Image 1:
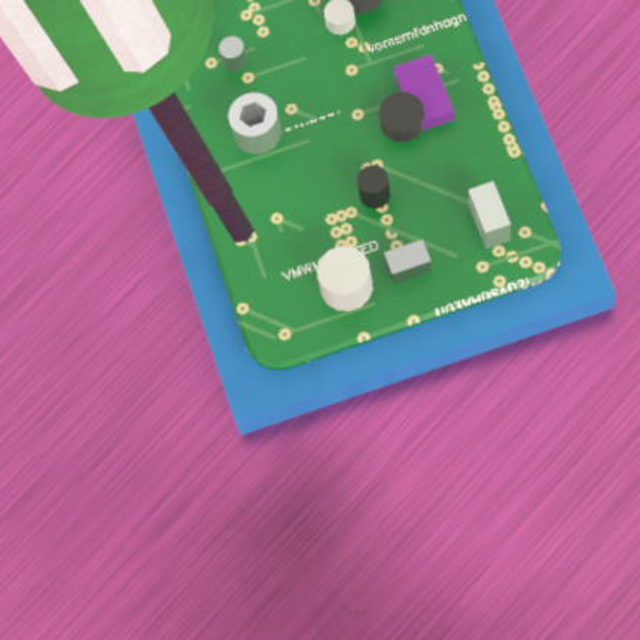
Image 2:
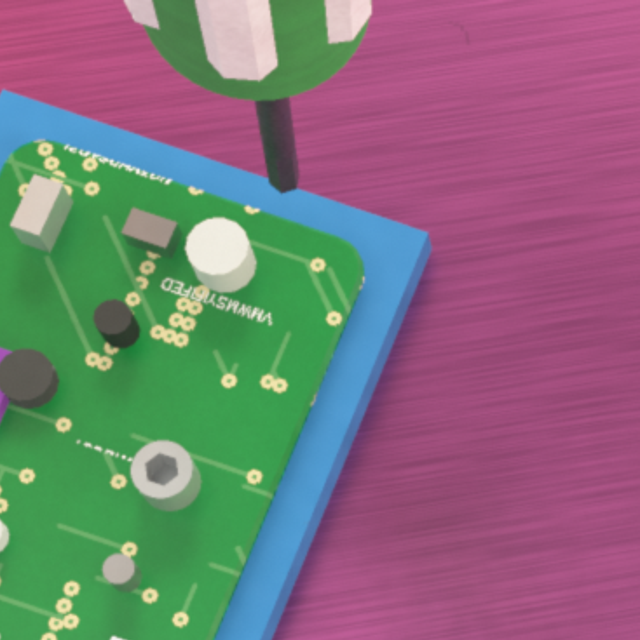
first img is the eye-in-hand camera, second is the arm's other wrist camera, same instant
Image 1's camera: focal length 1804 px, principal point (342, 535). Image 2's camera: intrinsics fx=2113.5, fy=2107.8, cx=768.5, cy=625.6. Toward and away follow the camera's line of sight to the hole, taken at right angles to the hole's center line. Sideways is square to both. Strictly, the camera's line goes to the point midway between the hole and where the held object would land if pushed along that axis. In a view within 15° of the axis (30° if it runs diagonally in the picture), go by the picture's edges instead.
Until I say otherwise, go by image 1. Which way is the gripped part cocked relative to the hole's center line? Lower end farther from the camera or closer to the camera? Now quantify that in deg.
Closer, 2.3°

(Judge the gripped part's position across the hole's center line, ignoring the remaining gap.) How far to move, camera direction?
30.6 mm away from the camera.

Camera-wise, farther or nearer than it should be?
Nearer

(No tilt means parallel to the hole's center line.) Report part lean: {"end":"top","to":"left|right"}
{"end":"top","to":"left"}

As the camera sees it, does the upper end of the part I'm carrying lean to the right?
No

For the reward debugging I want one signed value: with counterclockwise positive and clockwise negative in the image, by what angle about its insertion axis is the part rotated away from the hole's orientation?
-19.3°

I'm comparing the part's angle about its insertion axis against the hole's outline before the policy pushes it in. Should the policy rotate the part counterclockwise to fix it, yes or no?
Yes.
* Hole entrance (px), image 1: (252, 114)
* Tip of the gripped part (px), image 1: (242, 232)
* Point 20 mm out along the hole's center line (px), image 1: (231, 37)
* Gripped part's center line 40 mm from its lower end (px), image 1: (138, 62)
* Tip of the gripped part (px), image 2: (284, 179)
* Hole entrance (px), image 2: (161, 469)
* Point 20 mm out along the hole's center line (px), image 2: (122, 411)
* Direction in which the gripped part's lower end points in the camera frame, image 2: [-0.17, 0.16, 0.97]
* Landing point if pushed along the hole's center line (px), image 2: (315, 266)
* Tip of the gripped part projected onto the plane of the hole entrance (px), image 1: (266, 309)

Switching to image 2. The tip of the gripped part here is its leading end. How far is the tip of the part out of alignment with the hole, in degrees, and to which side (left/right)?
3.0 degrees, left

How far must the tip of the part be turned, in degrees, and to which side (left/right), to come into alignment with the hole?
3.0 degrees, right
